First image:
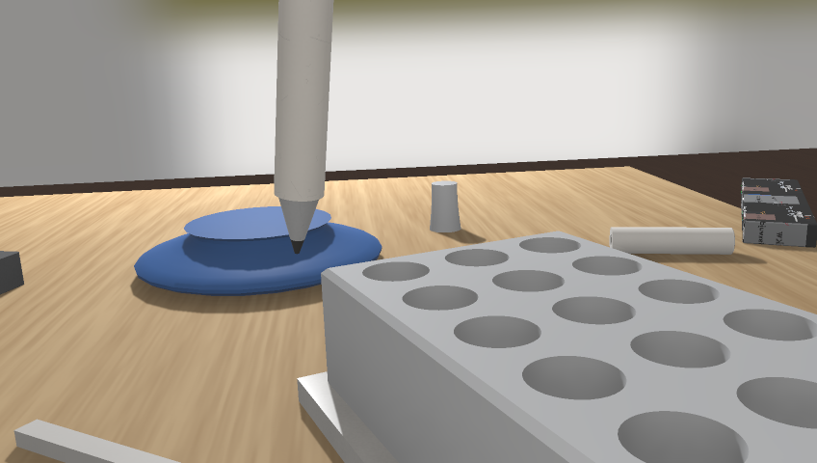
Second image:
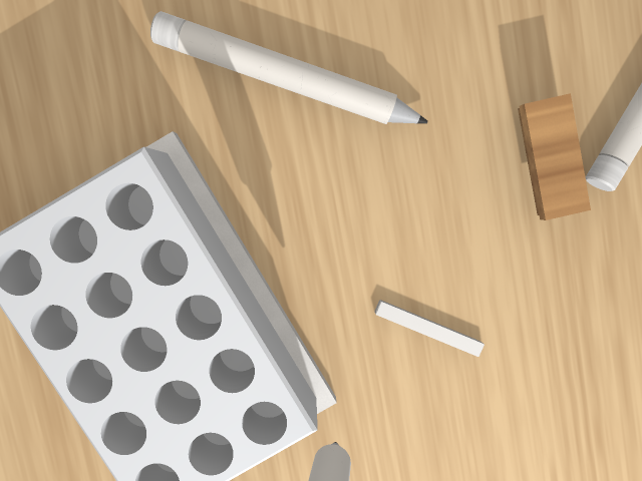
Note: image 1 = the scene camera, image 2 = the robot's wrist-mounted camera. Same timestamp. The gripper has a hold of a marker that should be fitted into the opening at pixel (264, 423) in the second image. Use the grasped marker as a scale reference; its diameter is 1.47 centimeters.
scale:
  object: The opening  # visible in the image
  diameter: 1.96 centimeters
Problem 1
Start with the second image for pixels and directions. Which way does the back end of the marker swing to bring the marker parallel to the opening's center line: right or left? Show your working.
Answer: Leading end at (335, 443)
20 mm back along its center line: (332, 464)
If it were straight, that would be at (338, 468)
The difference has a component of 6.5 px left
At about 2.55 px/mm, that's 6.5 / 2.55 = 2.5 mm
Its back end leans asin(2.5 / 20) = 7° that way, so its leading end points right
So: right
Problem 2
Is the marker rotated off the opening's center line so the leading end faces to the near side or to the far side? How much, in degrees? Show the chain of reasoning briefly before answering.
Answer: If it were straight, the marker would be seen about 27° from end-on
It's seen about 23° from end-on
Its back end leans 27 - 23 = 4° to the near side, so its leading end points to the far side
So: 4° to the far side
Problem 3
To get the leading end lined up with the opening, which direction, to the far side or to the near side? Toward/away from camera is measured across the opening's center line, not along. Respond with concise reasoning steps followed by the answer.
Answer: The second image: leading end at (335, 443), opening at (264, 423)
The first image: leading end at (296, 253), opening at (396, 271)
Let g be the gap along the axis, d the offset away from the second image's camera, and s the offset to the right in the second image
s ≈ 31.1 mm
In the second image it looks 3.2 mm out along the axis: 0.43 g + 0.89 d - 0.14 s = 3.2
In the first image it looks 6.7 mm out along the axis: 0.96 g + 0.29 d + 0.04 s = 6.7
Solving: g = 3.7 mm, d = 6.7 mm
So: near side
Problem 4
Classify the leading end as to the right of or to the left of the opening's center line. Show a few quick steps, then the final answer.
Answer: Leading end at (335, 443), opening at (264, 423)
Gap along the axis ≈ 3.6 mm
Pushed straight in, it lands at (335, 439)
Its miss has a component of 71.2 px right
Scale that way ≈ 2.29 px/mm
Offset = 71.2 / 2.29 = 31.1 mm
So: right
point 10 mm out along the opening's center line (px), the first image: (394, 237)
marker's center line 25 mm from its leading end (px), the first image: (299, 173)
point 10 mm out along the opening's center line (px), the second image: (262, 434)
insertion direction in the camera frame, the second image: [-0.02, -0.09, 1.00]
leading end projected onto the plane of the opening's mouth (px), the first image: (297, 264)
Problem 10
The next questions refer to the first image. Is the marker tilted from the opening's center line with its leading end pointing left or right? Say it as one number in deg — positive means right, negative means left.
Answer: -6
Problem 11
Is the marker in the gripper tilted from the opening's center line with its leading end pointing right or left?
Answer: left
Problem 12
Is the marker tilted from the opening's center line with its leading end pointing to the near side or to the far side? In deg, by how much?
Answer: 6° to the far side
